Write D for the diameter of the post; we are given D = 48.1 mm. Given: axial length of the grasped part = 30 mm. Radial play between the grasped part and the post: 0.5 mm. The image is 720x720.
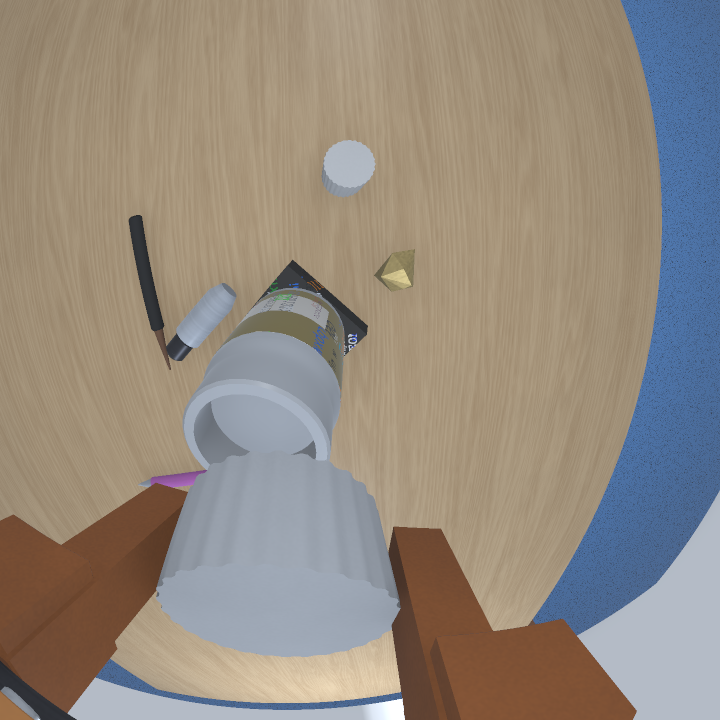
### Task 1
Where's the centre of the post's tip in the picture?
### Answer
(252, 447)
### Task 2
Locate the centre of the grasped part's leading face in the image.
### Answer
(281, 524)
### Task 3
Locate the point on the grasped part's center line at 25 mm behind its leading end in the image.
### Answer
(278, 606)
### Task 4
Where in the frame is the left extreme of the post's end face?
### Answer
(184, 424)
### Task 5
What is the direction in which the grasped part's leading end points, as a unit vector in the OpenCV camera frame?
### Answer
[-0.13, -0.39, 0.91]
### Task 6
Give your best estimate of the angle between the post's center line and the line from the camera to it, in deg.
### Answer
46°
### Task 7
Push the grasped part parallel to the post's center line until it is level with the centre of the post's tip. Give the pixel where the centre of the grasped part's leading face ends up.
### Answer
(292, 468)
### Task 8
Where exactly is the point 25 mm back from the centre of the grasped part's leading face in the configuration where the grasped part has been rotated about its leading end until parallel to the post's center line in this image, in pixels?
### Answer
(267, 608)
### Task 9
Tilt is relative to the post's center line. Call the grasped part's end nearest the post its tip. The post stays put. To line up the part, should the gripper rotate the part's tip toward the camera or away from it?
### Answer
Rotate the tip 7° toward the camera.
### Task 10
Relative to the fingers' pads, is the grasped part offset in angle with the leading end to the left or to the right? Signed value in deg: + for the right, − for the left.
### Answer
-9
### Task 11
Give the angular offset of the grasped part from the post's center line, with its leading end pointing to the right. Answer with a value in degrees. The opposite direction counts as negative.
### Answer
-5
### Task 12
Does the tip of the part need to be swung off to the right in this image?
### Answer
Yes.
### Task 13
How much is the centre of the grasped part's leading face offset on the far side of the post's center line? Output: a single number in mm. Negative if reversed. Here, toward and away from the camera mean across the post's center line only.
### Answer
4.1
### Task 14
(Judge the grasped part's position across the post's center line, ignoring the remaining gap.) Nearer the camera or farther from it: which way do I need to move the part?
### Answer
Nearer the camera.
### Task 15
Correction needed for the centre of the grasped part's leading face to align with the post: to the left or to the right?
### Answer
left
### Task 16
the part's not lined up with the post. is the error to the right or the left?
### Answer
to the right
